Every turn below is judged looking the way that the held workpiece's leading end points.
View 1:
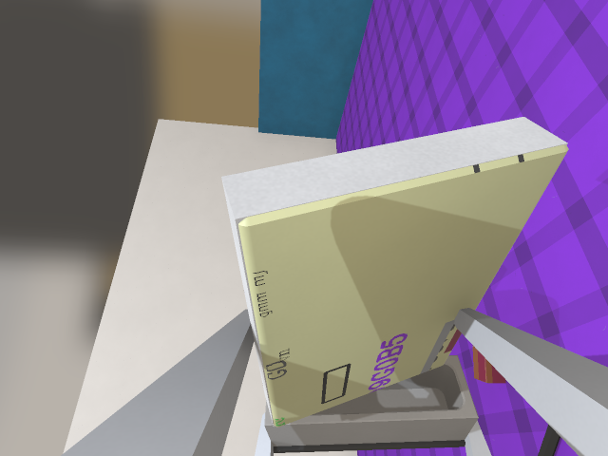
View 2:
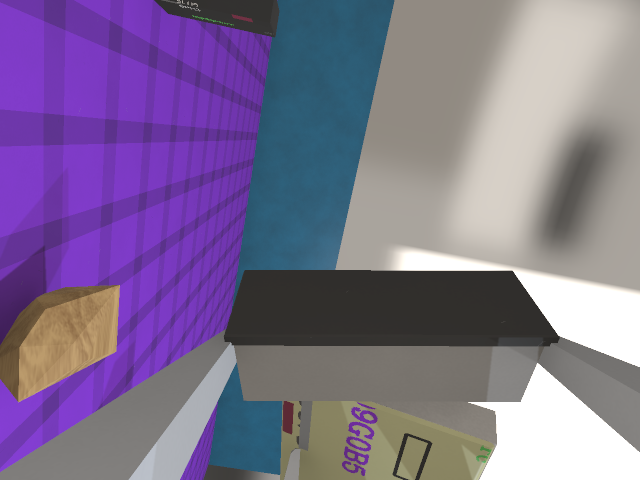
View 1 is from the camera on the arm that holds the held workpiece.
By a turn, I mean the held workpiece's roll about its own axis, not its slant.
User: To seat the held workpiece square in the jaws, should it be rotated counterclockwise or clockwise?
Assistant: clockwise
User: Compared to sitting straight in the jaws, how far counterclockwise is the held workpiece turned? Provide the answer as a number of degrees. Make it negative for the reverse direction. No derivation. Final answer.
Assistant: 19
